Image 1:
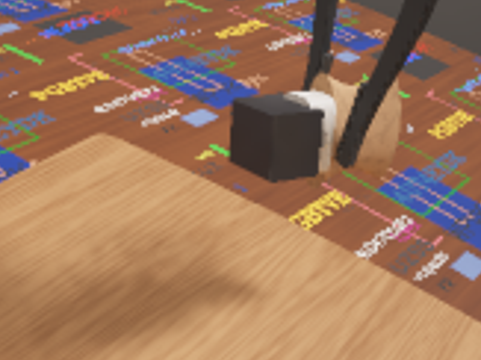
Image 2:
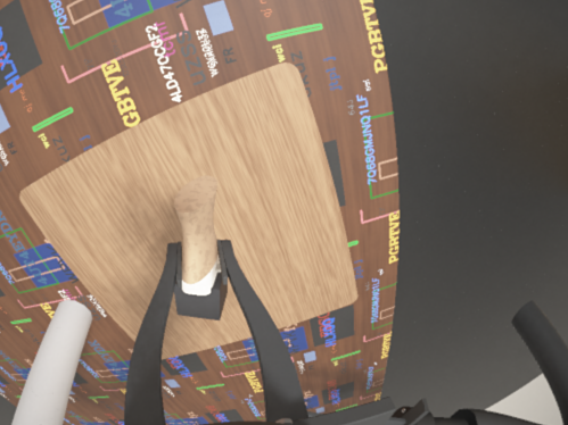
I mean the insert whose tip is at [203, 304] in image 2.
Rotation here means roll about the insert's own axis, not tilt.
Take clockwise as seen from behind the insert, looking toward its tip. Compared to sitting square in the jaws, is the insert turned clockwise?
yes
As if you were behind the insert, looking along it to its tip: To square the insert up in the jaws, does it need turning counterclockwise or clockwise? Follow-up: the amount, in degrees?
counterclockwise, 16.6°
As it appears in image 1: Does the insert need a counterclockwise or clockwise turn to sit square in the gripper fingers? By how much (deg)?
clockwise, 16.6°
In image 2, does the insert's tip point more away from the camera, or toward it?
away
